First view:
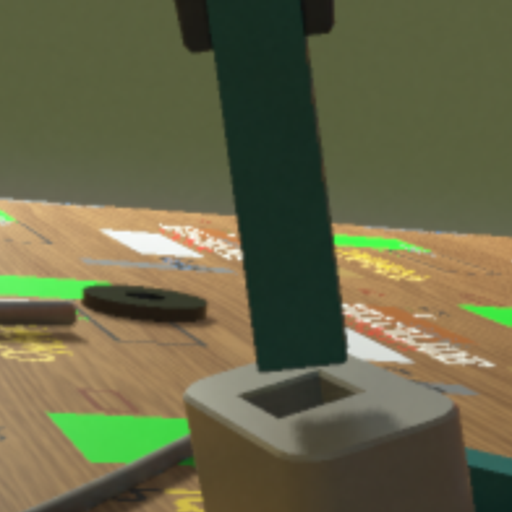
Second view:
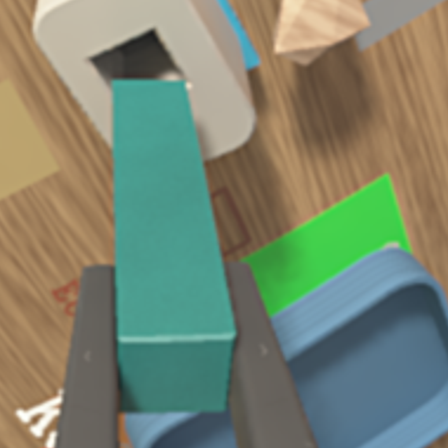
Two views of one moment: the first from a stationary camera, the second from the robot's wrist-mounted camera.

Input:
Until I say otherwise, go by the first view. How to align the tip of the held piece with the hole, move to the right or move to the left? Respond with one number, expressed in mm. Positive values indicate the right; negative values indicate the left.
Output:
-1.9
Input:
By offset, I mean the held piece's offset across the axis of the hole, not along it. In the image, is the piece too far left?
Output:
No
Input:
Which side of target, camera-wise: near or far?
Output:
Near.
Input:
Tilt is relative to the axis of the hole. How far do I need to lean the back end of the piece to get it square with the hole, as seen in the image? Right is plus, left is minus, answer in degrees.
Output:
-2°
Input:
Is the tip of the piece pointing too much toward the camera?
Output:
Yes
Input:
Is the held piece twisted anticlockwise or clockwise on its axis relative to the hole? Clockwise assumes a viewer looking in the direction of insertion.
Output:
clockwise
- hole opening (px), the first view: (300, 393)
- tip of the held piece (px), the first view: (304, 361)
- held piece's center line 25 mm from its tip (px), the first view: (287, 235)
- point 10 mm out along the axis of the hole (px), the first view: (291, 346)
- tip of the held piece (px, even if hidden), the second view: (148, 111)
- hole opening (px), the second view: (138, 73)
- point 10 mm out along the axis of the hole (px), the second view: (139, 97)
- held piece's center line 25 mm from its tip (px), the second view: (154, 167)
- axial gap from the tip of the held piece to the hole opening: 8.4 mm
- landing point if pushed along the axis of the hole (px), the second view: (147, 91)
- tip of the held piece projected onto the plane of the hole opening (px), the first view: (310, 401)
